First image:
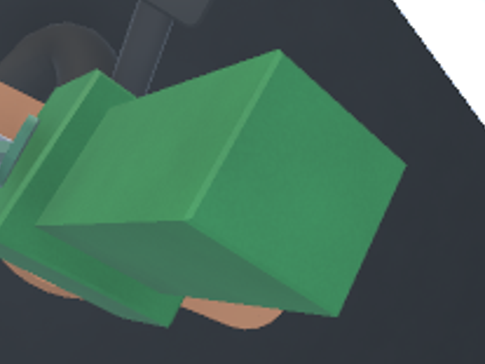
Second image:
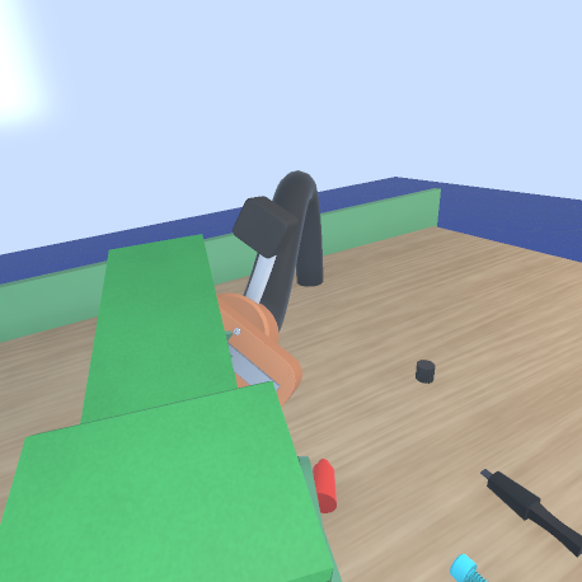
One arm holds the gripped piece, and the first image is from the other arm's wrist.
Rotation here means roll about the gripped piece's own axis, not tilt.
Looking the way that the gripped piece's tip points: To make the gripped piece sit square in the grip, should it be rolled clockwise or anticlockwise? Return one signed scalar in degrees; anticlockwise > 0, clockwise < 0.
-4
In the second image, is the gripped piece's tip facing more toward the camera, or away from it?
Away
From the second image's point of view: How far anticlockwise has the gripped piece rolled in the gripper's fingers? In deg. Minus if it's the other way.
4
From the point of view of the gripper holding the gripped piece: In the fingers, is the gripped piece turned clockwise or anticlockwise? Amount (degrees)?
Anticlockwise, 4°
